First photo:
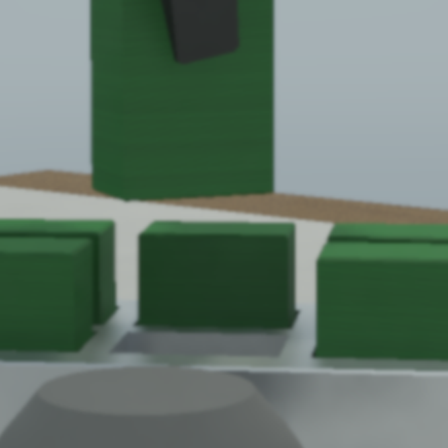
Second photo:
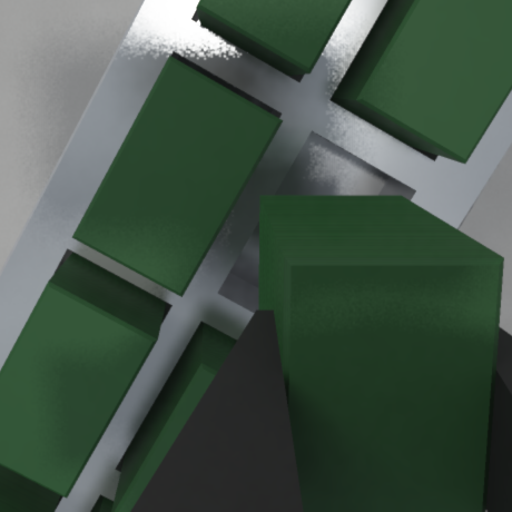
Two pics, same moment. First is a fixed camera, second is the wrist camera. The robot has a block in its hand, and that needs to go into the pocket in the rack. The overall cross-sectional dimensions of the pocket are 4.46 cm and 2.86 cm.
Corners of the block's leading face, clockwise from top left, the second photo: [263, 198], [395, 198], [386, 404], [261, 404]
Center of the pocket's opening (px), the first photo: [200, 343]
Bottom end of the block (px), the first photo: [182, 192]
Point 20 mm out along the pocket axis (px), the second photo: [327, 260]
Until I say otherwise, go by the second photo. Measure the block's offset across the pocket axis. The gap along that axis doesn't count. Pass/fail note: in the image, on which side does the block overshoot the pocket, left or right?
Left
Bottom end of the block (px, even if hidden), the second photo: [326, 304]
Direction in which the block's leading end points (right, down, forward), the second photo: [0.00, -0.20, 0.98]
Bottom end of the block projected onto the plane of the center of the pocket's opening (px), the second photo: [304, 258]
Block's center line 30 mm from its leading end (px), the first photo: [181, 79]
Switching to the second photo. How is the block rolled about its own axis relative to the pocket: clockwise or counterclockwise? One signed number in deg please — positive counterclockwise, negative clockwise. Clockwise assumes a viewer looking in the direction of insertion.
29
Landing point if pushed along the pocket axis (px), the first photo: [183, 343]
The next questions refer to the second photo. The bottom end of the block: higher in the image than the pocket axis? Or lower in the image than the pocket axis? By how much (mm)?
Lower, 4.0 mm
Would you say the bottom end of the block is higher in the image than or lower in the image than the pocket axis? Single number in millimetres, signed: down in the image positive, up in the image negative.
4.0
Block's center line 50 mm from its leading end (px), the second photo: [378, 407]
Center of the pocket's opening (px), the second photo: [315, 242]
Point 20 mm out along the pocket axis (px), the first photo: [200, 269]
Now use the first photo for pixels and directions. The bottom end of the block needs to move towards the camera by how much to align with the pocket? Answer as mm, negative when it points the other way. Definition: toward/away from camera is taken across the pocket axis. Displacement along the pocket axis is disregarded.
1.1
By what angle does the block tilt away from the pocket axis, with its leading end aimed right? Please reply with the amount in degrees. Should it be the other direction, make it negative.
0
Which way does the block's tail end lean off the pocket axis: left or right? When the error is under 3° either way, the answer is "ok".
ok
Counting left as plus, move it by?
-4.7 mm
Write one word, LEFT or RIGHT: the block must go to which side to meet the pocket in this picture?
RIGHT
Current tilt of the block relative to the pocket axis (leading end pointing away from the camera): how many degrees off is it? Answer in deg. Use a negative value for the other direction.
0
